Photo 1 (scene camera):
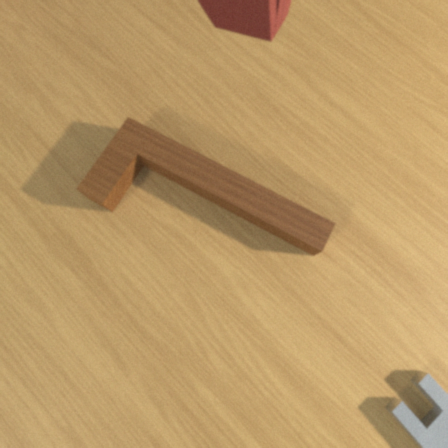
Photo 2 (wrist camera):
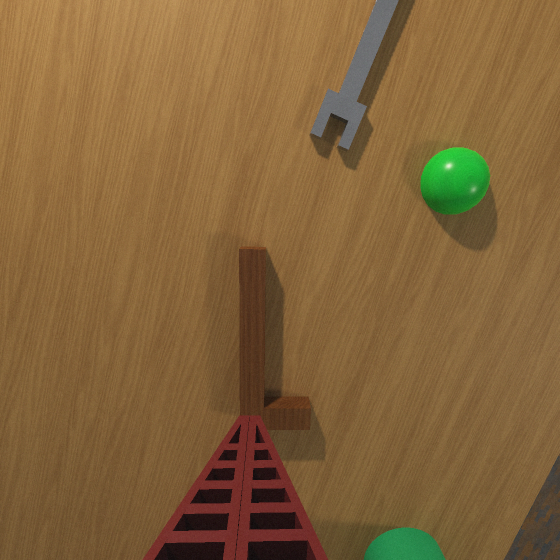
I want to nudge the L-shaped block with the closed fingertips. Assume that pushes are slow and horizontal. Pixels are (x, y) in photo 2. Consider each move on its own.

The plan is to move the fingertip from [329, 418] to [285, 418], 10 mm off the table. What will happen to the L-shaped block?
It slides, and turns clockwise by about 15° (seen from above).

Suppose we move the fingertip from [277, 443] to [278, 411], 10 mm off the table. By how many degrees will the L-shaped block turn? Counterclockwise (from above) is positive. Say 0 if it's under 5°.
0

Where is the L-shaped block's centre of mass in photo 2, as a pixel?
[259, 355]

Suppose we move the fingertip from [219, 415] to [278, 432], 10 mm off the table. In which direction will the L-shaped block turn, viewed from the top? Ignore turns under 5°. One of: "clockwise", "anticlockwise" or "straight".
anticlockwise

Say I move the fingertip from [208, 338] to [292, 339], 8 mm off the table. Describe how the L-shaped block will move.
It slides, and turns clockwise by about 20° (seen from above).

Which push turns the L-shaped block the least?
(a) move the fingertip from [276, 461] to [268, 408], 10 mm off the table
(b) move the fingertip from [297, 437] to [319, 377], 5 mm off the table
(a)

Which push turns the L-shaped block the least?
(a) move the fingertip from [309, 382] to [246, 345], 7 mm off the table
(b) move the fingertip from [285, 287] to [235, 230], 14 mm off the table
(a)

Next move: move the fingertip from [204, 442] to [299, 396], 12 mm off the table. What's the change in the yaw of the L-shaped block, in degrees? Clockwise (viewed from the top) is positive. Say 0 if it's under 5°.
-34
